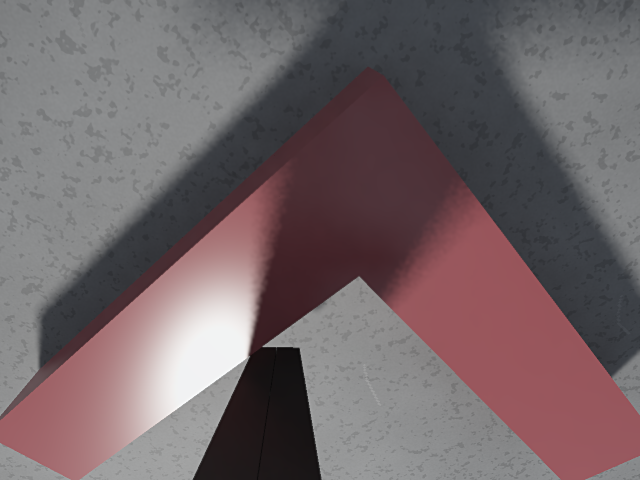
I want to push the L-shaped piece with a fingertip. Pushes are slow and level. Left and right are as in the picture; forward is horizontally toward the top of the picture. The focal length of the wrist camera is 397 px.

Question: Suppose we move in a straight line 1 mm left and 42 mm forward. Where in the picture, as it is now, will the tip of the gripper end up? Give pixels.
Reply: (263, 228)

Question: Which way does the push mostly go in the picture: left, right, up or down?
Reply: up

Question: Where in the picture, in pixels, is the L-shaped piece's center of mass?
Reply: (336, 319)

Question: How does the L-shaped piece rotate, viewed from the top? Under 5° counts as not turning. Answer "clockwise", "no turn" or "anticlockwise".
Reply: clockwise

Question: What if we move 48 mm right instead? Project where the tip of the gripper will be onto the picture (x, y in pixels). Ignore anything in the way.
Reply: (449, 362)

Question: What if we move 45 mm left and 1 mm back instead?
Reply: (118, 367)
